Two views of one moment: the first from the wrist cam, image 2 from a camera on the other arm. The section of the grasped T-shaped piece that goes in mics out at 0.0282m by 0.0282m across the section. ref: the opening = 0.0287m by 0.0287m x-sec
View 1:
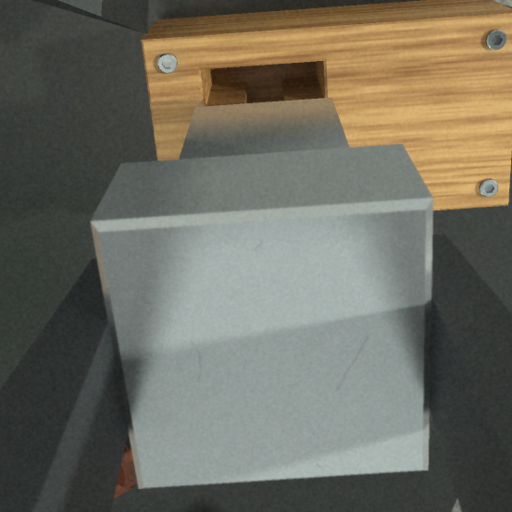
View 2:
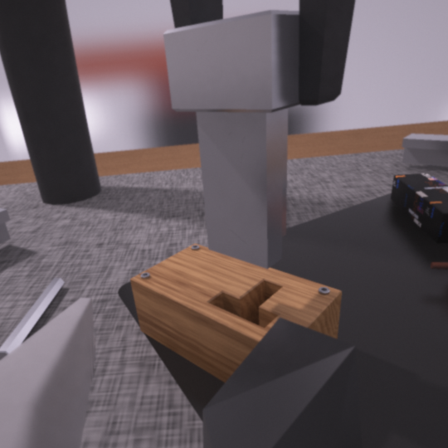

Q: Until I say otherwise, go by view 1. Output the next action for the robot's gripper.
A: Move the grasped T-shaped piece 2.6 mm nearer to the camera. Then push it straight in.
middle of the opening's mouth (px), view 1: (266, 125)
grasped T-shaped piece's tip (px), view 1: (268, 167)
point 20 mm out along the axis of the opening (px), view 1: (267, 150)
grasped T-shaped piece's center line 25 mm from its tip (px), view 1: (269, 209)
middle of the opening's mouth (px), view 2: (255, 297)
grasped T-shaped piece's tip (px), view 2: (257, 244)
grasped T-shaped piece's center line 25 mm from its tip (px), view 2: (256, 184)
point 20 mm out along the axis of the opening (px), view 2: (253, 255)
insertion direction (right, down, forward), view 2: [0.09, 0.89, 0.45]
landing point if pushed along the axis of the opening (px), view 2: (258, 294)
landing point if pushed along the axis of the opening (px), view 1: (267, 136)

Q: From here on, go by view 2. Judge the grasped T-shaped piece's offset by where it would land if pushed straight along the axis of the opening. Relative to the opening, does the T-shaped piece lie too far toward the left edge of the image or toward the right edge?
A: It lies too far toward the right edge.

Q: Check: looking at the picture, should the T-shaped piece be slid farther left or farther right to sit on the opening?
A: Farther left
